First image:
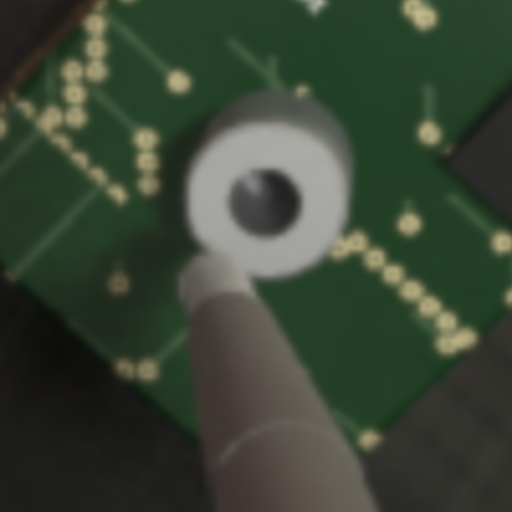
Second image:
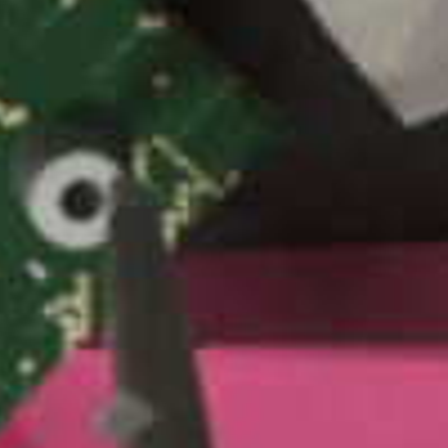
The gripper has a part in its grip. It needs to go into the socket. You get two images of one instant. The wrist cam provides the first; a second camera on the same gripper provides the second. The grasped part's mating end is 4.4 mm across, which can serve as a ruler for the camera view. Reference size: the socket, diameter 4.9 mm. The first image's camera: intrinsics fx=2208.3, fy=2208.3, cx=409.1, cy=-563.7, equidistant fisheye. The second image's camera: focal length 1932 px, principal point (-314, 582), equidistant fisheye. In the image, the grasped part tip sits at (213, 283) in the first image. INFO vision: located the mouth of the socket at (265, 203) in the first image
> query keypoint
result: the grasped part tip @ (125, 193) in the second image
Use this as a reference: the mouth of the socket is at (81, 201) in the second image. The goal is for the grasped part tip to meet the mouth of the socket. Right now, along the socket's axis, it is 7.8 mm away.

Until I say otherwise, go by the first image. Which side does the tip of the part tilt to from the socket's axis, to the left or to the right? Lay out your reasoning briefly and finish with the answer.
Tip at (213, 283)
30 mm back along its center line: (271, 446)
If it were straight, that would be at (162, 446)
The difference has a component of 104.7 px to the right
At about 20.09 px/mm, that's 104.7 / 20.09 = 5.2 mm
Its tail end leans asin(5.2 / 30) = 10° that way, so its tip points to the left
Answer: left
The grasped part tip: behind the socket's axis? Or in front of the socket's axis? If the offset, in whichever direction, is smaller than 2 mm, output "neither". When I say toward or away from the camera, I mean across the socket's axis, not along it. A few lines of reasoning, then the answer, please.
The first image: tip at (213, 283), socket at (265, 203)
The second image: tip at (125, 193), socket at (81, 201)
Let g be the gap along the axis, d the offset away from the first image's camera, and s the offset to the right in the first image
s ≈ -1.7 mm
In the first image it looks 5.9 mm out along the axis: 0.25 g + 0.97 d + 0.02 s = 5.9
In the second image it looks 1.7 mm out along the axis: 0.39 g - 0.62 d - 0.68 s = 1.7
Solving: g = 7.9 mm, d = 4.1 mm
Answer: behind
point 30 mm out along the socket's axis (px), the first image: (229, 338)
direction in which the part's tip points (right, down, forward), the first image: [-0.18, 0.10, 0.98]
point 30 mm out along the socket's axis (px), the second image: (152, 311)
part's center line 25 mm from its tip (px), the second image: (141, 286)
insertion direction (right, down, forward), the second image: [-0.03, -0.51, 0.86]
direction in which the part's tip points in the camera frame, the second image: [0.15, -0.51, 0.85]
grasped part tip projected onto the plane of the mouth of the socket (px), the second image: (108, 168)
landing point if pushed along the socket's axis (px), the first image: (223, 251)
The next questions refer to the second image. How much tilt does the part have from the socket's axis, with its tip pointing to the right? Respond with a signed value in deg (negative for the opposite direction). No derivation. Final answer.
10
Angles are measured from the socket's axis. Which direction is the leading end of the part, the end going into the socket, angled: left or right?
right
